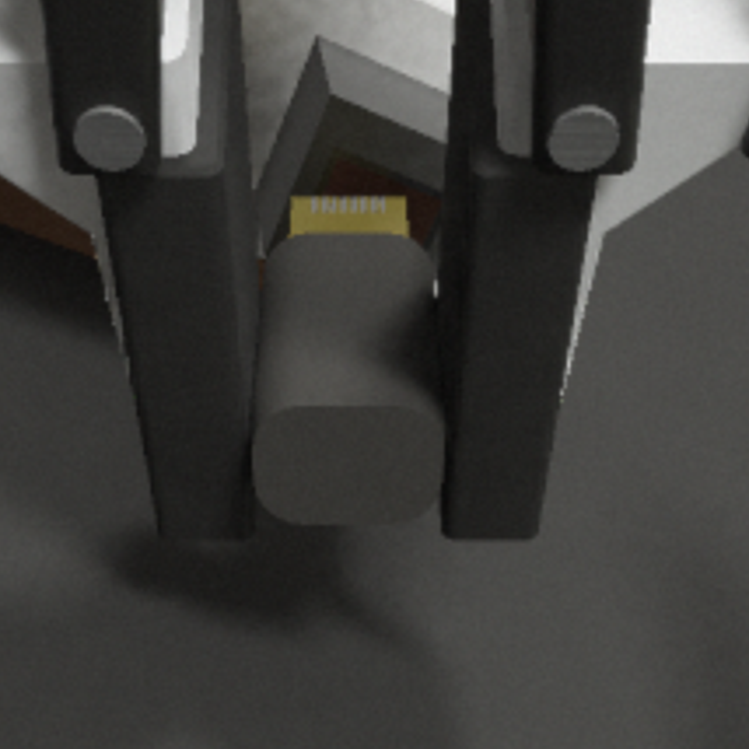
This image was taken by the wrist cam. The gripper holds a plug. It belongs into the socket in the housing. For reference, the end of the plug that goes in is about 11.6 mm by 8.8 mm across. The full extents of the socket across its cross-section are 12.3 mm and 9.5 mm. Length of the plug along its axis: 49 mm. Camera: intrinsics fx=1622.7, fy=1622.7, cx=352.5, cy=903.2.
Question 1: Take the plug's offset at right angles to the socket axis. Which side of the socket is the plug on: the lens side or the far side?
the lens side
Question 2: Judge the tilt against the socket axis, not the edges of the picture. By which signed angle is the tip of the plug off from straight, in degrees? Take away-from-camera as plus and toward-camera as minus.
+4°
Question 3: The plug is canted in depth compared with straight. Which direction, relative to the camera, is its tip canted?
Away from the camera
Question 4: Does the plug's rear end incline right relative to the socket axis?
No
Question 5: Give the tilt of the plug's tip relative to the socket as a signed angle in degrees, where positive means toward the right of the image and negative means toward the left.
+5°
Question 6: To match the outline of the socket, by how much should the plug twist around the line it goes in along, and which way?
Clockwise, 24°.
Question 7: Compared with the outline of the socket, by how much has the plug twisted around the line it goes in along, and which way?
Anticlockwise, 24°.
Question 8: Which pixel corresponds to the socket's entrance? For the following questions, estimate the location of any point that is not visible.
[377, 211]
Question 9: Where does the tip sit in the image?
[348, 229]
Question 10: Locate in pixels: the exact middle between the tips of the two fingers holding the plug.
[348, 426]
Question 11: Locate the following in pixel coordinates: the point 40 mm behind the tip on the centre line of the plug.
[348, 411]
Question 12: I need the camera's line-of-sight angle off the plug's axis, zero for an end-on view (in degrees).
21°
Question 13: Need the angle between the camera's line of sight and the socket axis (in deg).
24°
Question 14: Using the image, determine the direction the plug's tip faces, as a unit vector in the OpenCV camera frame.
[0.00, -0.69, 0.72]
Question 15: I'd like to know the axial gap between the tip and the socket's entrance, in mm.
6.2 mm
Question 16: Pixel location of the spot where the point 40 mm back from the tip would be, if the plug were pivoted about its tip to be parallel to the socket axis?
[394, 428]
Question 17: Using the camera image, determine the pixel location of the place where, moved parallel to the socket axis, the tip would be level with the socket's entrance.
[343, 204]
